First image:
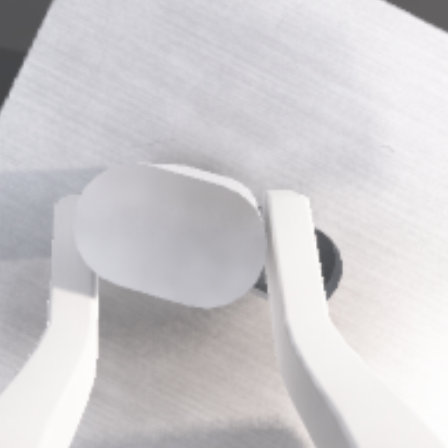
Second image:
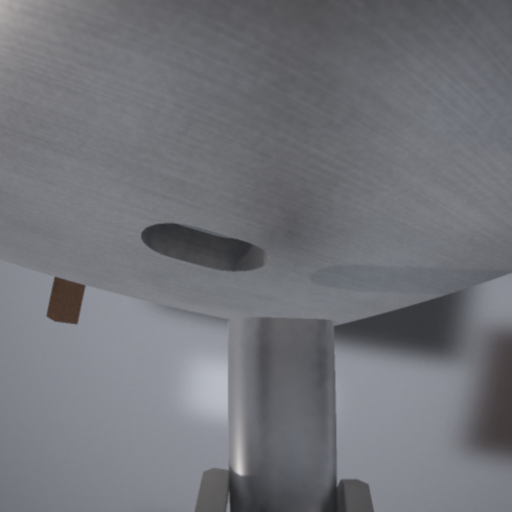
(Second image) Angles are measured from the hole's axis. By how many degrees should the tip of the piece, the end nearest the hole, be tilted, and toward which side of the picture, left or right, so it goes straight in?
4° to the right
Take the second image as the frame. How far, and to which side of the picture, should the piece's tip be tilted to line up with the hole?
4° to the right
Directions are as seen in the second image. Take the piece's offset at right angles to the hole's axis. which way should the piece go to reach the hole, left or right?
left
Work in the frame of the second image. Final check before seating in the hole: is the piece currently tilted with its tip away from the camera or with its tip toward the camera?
It is tilted with its tip 5° toward the camera.
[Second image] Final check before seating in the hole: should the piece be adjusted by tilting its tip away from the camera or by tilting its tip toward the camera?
It should be adjusted by tilting its tip 5° away from the camera.
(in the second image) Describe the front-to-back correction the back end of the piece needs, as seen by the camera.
Leaning toward the camera
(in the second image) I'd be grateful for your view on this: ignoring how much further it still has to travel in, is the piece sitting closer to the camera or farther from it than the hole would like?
farther
